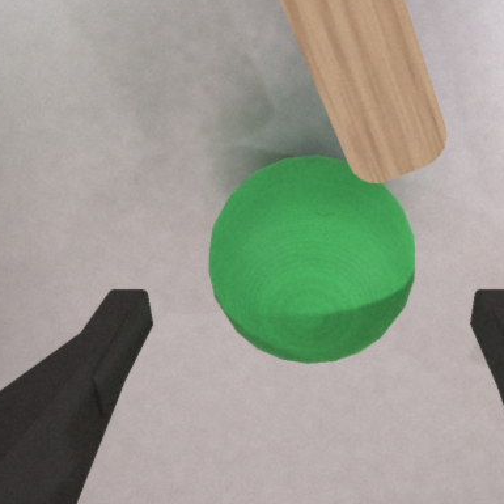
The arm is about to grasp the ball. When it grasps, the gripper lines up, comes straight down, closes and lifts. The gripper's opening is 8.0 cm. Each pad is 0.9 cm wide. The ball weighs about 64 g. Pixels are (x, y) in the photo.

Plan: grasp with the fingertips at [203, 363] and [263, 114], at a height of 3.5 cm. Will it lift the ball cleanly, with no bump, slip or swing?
No.
